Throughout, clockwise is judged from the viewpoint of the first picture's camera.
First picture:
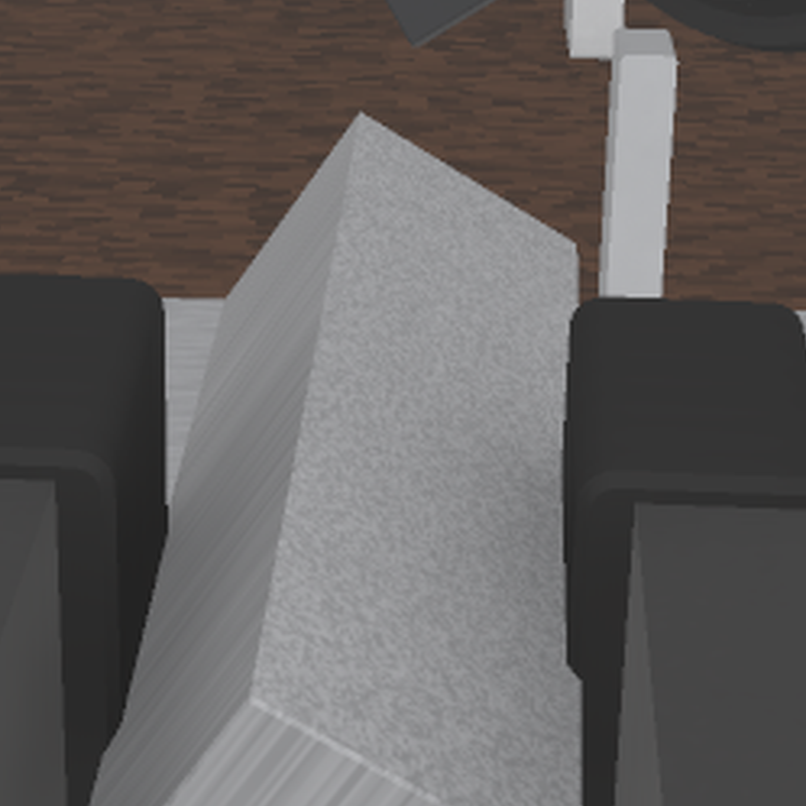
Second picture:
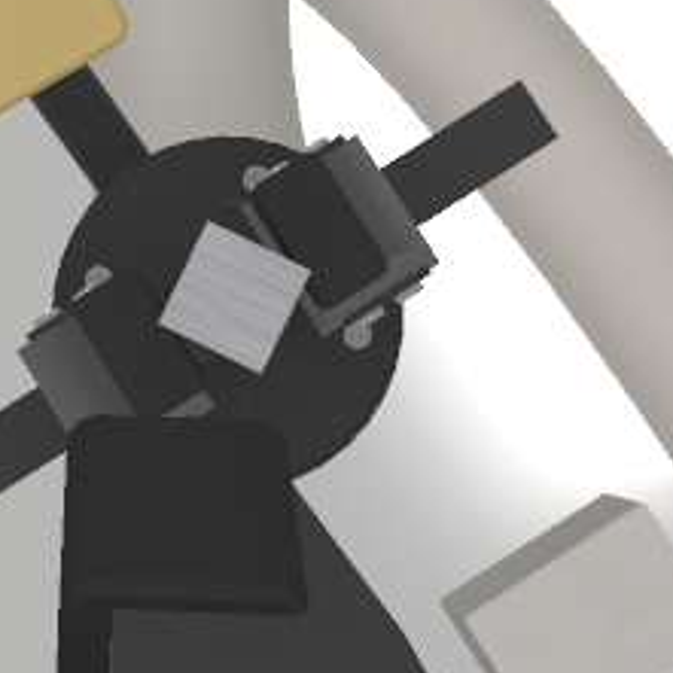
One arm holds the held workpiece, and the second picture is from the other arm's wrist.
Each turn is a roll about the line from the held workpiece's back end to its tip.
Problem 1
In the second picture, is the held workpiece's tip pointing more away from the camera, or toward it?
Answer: Toward

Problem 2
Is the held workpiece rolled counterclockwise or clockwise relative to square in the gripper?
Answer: Clockwise
